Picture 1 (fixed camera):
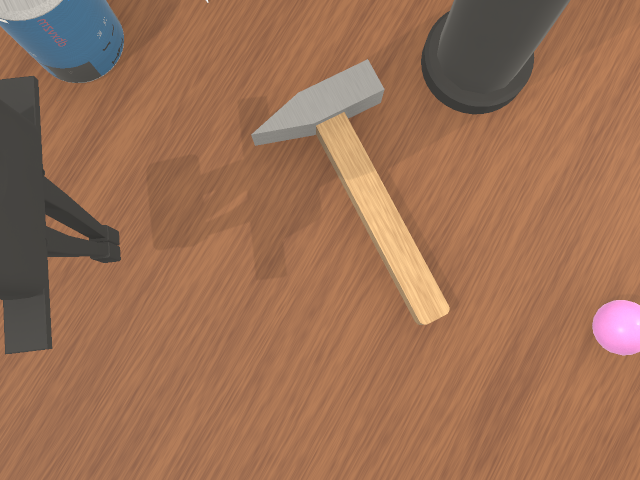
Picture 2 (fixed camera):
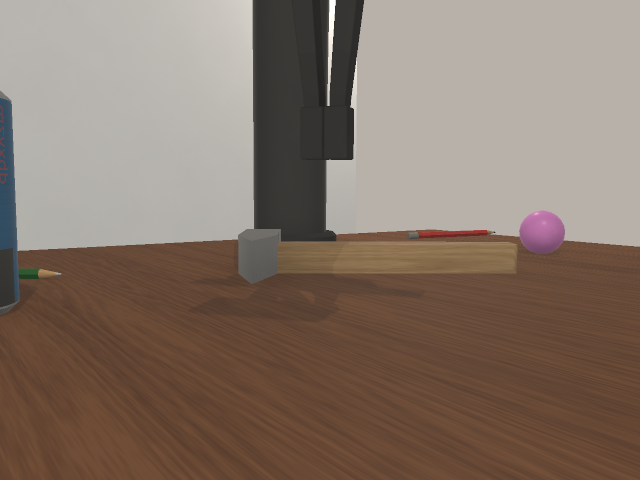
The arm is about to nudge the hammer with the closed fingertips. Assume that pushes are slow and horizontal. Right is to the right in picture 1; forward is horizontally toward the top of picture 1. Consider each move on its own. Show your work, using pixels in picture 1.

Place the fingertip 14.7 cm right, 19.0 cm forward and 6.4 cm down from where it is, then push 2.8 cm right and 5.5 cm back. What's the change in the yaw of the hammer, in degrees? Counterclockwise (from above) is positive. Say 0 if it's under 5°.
Center of mass: (331, 115)
Path: (325, 31) to (359, 94)
Looking along the push, its line passes 2.9 cm left of the center of mass.
Pushing on the left turns it clockwise.
Answer: -25

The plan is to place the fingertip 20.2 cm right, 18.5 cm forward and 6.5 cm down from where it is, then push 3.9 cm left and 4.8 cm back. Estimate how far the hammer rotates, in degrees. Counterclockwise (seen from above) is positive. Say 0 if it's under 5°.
Center of mass: (331, 115)
Path: (391, 37) to (345, 92)
Looking along the push, its line passes 0.4 cm right of the center of mass.
That leaves almost no lever to turn it.
Answer: 0

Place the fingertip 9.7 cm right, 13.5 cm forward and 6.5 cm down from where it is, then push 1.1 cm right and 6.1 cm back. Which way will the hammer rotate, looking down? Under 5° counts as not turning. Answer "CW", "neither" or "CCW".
Center of mass: (331, 115)
Path: (264, 95) to (277, 167)
Looking along the push, its line passes 5.0 cm right of the center of mass.
Pushing on the right turns it counterclockwise.
Answer: CCW

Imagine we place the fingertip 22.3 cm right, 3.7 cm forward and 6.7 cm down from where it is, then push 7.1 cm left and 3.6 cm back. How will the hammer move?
Center of mass: (331, 115)
Path: (420, 212) to (332, 257)
Looking along the push, its line passes 10.3 cm left of the center of mass.
Pushing on the left turns it clockwise.
Answer: It slides, and turns clockwise by about 30° (seen from above).

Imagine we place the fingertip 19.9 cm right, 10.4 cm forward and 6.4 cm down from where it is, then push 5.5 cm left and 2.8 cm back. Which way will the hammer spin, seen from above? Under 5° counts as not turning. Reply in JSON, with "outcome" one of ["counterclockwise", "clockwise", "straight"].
Center of mass: (331, 115)
Path: (390, 131) to (322, 164)
Looking along the push, its line passes 3.3 cm left of the center of mass.
Pushing on the left turns it clockwise.
Answer: {"outcome": "clockwise"}
